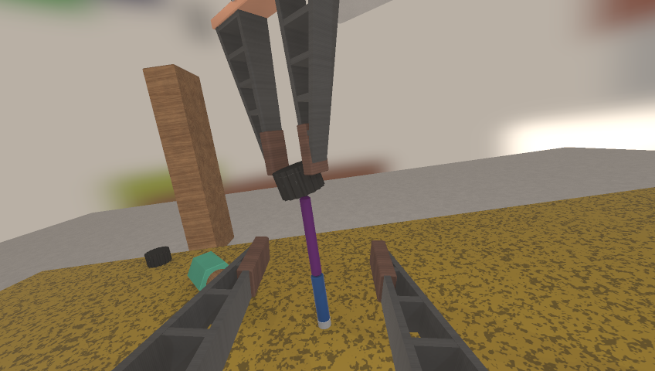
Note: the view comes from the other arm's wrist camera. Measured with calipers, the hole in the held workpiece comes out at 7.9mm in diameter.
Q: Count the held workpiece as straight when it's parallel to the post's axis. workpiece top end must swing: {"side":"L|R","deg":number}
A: {"side":"R","deg":12}
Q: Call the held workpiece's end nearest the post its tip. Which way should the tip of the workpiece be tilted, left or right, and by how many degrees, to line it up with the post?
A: Left, 12 degrees
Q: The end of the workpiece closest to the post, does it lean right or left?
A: It leans right.
